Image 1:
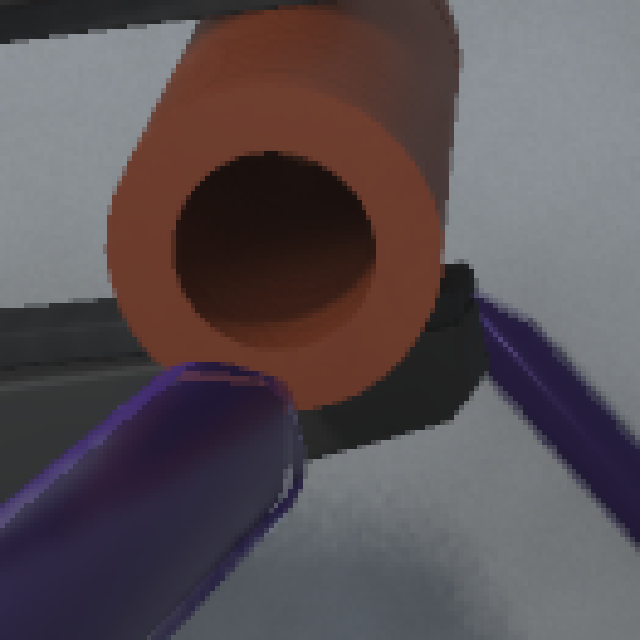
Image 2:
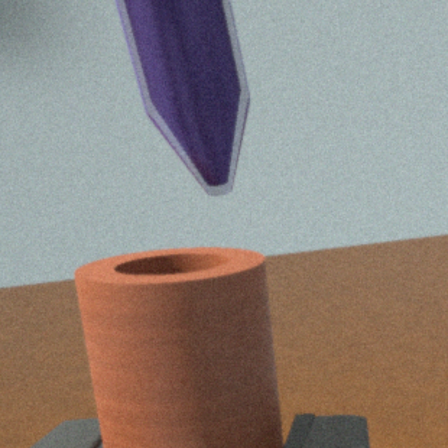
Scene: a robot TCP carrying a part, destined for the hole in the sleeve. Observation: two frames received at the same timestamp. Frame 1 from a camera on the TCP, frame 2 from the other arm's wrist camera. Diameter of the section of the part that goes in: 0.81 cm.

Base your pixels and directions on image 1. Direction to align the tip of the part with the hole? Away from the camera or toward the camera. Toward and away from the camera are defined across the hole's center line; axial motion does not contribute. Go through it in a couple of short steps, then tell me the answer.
Image 1: tip at [272, 398], hole at [274, 252]
Image 2: tip at [219, 191], hole at [172, 263]
Let g be the gap along the axis, d the offset away from image 1's camera, and s the offset to the right in image 1
s ≈ 1.6 mm
In image 1 it looks 6.3 mm out along the axis: 0.28 g + 0.96 d - 0.02 s = 6.3
In image 2 it looks 5.7 mm out along the axis: 0.98 g - 0.13 d + 0.13 s = 5.7
Solving: g = 6.2 mm, d = 4.8 mm
So: toward

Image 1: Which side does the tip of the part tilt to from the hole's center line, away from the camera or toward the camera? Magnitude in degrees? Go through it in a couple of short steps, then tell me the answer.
Tip at [272, 398]
20 mm back along its center line: [102, 557]
If it were straight, that would be at [232, 561]
The difference has a component of 36.2 px away from the camera
At about 23.71 px/mm, that's 36.2 / 23.71 = 1.5 mm
Its rear end leans asin(1.5 / 20) = 4° that way, so its tip points toward the camera
So: 4° toward
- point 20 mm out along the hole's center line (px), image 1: [235, 388]
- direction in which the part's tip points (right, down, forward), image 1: [0.27, -0.38, 0.88]
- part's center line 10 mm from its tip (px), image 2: [190, 70]
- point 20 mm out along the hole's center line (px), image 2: [139, 16]
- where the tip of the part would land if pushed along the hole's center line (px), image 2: [227, 264]
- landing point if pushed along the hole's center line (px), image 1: [282, 356]

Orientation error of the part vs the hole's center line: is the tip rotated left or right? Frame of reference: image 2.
right

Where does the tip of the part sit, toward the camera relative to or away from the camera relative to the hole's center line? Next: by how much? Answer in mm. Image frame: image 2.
2.2 mm toward

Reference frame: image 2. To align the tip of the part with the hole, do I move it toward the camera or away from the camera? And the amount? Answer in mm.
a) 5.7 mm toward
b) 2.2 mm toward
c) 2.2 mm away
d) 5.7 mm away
c
